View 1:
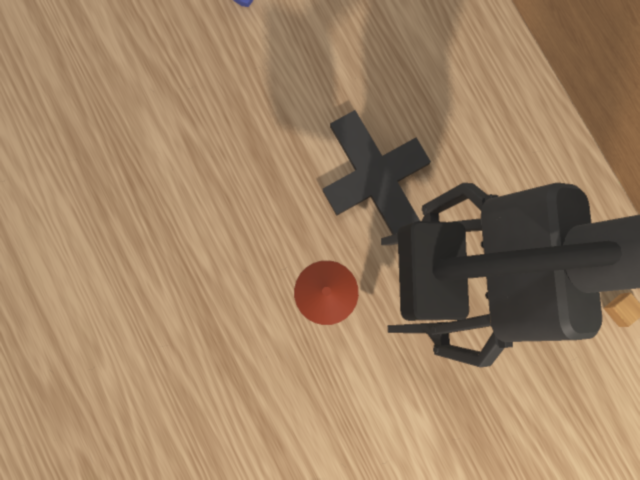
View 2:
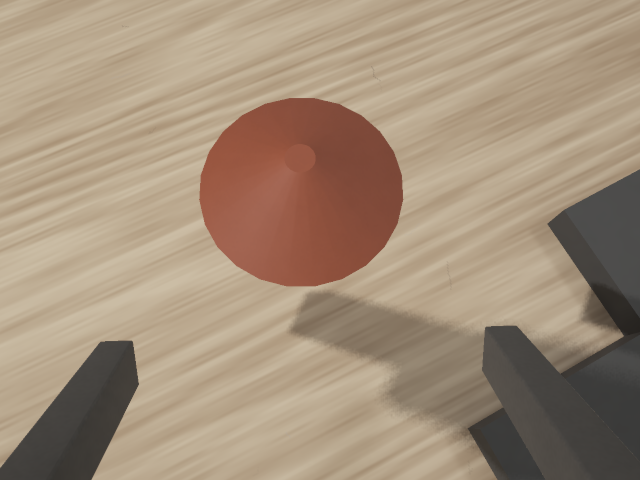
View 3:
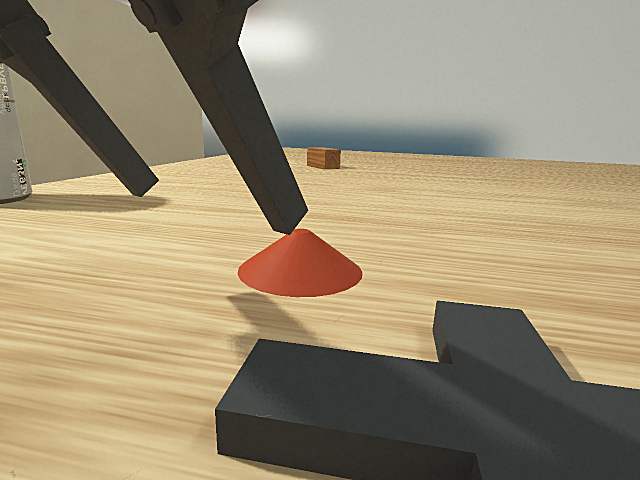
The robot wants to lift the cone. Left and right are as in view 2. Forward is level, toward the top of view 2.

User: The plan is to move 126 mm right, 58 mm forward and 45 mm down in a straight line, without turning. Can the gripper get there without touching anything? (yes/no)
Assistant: no
